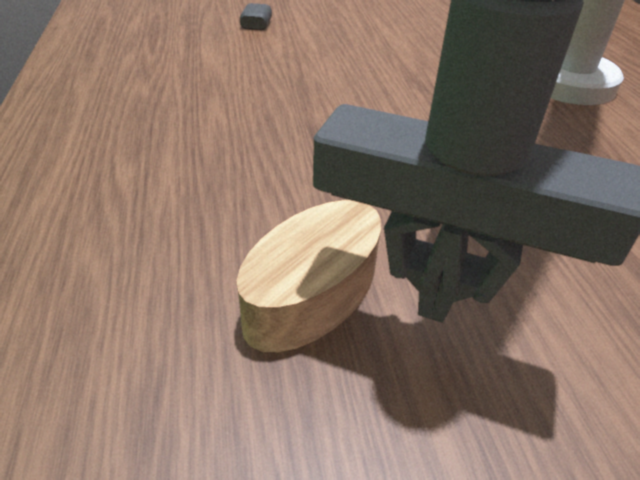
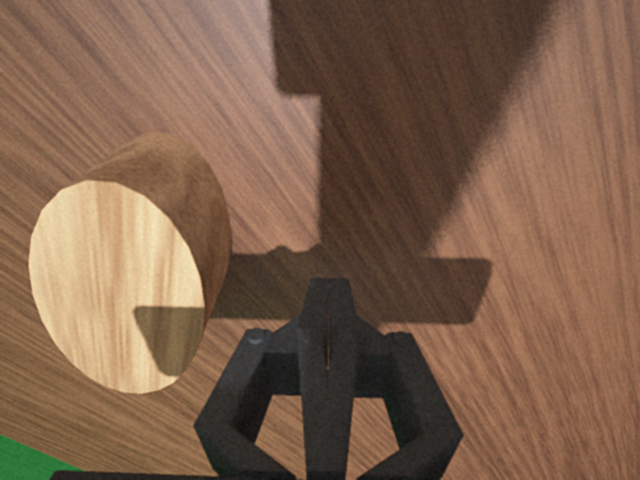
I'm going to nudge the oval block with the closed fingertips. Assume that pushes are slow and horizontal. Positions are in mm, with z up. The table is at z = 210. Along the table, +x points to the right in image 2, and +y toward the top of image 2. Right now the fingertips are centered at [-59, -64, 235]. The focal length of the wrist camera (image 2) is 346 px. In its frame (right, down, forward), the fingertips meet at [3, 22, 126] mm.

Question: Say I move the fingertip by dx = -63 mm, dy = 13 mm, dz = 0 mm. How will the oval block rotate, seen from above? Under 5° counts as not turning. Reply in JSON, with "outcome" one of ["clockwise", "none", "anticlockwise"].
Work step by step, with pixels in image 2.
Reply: The push goes from [329, 300] to [148, 270].
In image 2, it goes mostly left.
The center of mass is at [144, 277]. Projected to the push's height, it's at [136, 289].
The push's line passes above the center of mass.
Pushing left, above the center of mass, turns it counterclockwise.
Answer: {"outcome": "anticlockwise"}

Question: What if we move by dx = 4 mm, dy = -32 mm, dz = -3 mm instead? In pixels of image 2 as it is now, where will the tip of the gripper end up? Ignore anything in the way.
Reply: [337, 348]
